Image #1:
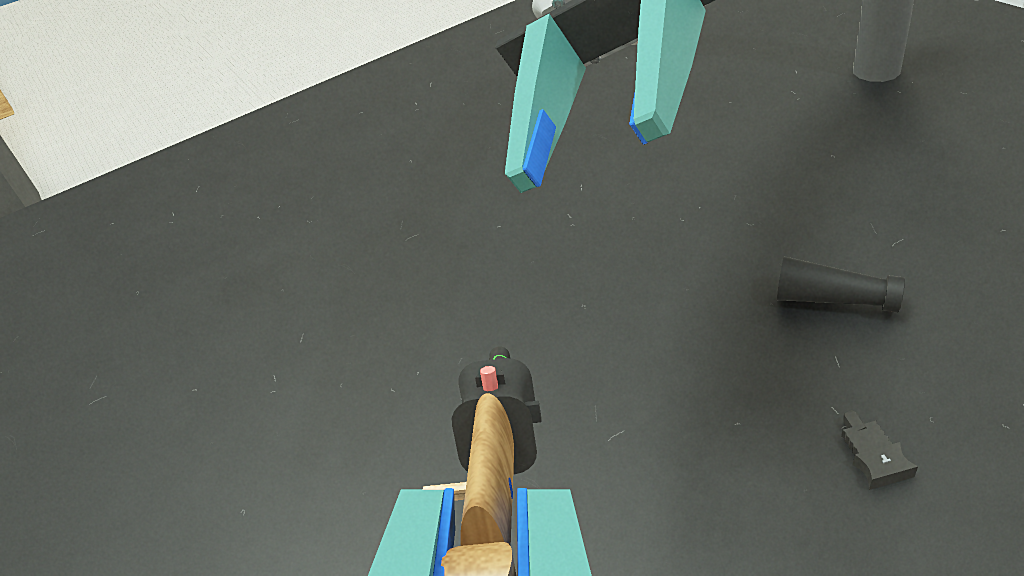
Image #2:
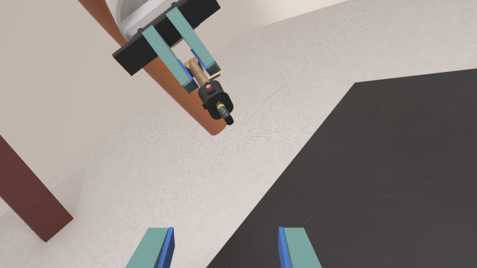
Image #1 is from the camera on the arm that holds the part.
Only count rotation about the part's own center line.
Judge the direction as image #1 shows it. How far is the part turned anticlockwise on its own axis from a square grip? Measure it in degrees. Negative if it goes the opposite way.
8

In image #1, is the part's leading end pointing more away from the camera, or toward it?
Away

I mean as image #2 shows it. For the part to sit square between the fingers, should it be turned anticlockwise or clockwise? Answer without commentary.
Anticlockwise
